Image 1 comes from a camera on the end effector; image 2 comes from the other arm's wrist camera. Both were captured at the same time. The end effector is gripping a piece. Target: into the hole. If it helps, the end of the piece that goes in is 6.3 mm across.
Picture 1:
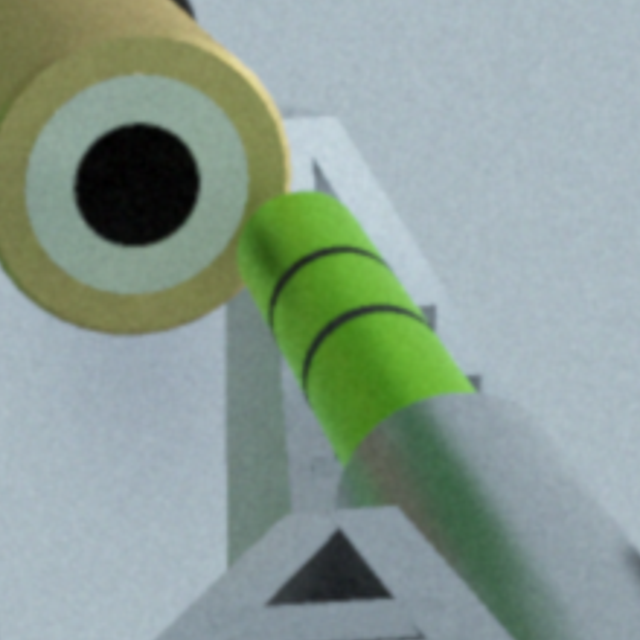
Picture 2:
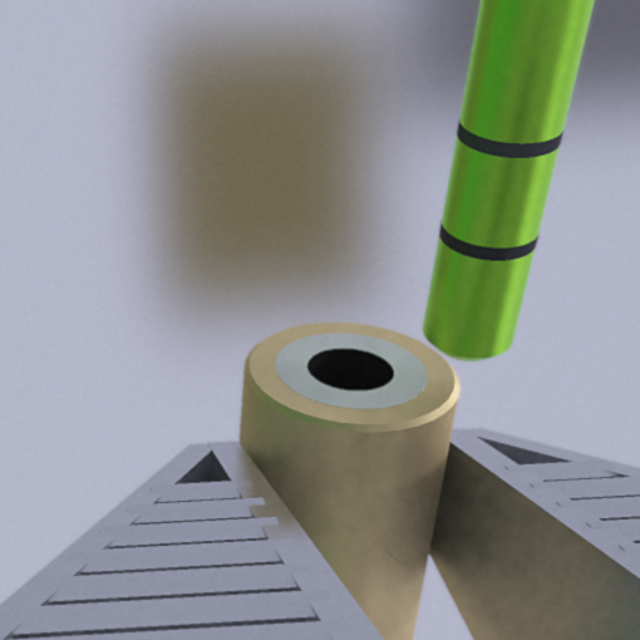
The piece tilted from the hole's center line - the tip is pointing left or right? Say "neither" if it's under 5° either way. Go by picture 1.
neither
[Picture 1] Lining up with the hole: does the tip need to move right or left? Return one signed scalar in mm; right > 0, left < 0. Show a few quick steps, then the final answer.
Tip at (296, 244), hole at (136, 185)
Gap along the axis ≈ 3.3 mm
Pushed straight in, it lands at (281, 228)
Its miss has a component of 146.1 px right
Scale that way ≈ 19.34 px/mm
Offset = 146.1 / 19.34 = 7.6 mm
=> -7.6
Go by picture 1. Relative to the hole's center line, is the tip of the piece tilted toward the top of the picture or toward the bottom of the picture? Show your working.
Tip at (296, 244)
30 mm back along its center line: (453, 502)
If it were straight, that would be at (473, 438)
The difference has a component of 65.6 px toward the bottom of the picture
At about 24.13 px/mm, that's 65.6 / 24.13 = 2.7 mm
Its back end leans asin(2.7 / 30) = 5° that way, so its tip points toward the top of the picture
=> up
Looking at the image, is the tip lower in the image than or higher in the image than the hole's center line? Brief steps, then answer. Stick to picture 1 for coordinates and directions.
Tip at (296, 244), hole at (136, 185)
Gap along the axis ≈ 3.3 mm
Pushed straight in, it lands at (281, 228)
Its miss has a component of 45.5 px toward the bottom of the picture
Scale that way ≈ 19.03 px/mm
Offset = 45.5 / 19.03 = 2.4 mm
=> lower
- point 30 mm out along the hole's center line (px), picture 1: (266, 358)
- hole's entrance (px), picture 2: (350, 369)
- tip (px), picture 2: (465, 344)
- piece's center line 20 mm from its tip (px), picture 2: (518, 85)
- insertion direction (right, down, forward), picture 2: [0.03, 0.86, 0.52]
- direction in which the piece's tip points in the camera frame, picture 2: [0.05, 0.80, 0.59]
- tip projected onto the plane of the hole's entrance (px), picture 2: (458, 382)
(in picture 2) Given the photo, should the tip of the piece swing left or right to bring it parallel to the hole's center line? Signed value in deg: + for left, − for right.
-1
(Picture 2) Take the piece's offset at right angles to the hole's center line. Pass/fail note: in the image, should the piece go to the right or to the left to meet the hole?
To the left
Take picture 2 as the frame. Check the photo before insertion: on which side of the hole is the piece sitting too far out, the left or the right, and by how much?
The right, 7.9 mm
